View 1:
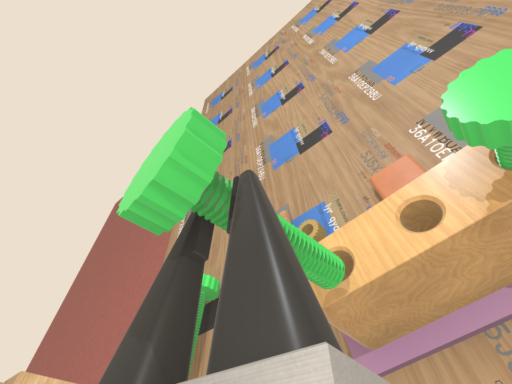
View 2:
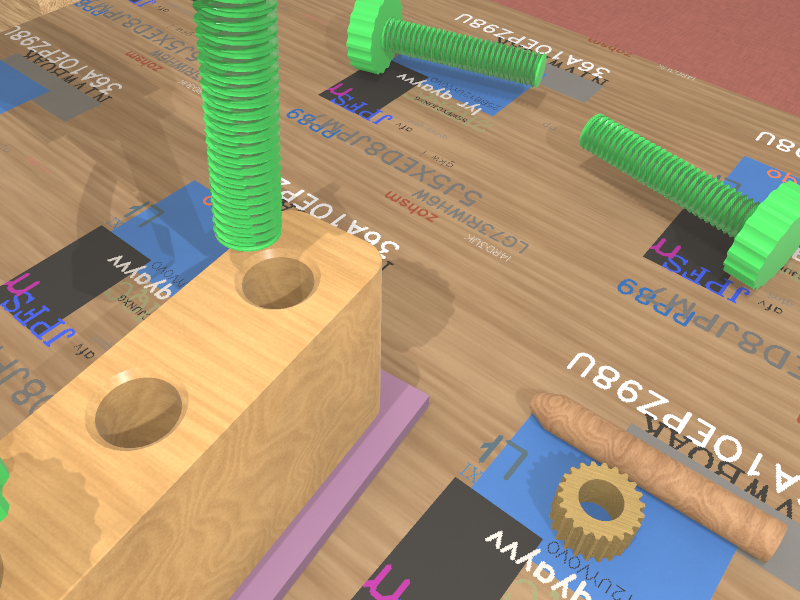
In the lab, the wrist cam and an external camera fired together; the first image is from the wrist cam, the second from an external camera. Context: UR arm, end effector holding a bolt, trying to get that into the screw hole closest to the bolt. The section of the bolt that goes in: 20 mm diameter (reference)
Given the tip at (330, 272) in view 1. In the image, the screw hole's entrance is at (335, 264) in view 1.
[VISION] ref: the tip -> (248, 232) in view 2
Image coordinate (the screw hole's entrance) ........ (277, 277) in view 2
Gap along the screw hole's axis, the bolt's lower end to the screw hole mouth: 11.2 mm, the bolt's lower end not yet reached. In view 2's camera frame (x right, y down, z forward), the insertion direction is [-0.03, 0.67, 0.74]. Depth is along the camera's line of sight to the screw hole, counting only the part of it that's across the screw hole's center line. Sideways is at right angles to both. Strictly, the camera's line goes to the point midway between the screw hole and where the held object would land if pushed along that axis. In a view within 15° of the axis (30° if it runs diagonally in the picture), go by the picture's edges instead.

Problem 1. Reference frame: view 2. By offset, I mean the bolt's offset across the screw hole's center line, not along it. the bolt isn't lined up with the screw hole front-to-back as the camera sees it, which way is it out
back, away from the camera
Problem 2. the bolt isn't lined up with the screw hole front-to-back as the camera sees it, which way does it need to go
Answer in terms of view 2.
forward, toward the camera
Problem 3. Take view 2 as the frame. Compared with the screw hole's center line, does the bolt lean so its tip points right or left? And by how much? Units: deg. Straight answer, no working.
left, 4.8 degrees
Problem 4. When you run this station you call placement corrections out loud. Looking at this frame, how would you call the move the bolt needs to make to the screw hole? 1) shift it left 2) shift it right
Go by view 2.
2
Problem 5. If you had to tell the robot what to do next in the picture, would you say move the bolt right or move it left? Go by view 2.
I'd say move it right.
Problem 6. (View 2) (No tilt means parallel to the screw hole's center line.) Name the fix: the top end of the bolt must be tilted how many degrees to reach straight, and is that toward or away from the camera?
4.1 degrees toward the camera
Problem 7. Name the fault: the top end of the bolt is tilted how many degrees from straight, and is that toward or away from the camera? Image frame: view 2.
4.1 degrees away from the camera
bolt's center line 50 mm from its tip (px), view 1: (269, 232)
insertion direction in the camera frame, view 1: [0.64, 0.58, 0.51]
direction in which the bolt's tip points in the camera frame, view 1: [0.72, 0.52, 0.47]
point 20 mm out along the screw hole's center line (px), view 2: (270, 227)
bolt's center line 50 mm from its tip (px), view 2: (239, 71)
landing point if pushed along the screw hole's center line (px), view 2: (252, 259)
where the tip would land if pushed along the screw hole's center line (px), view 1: (340, 280)
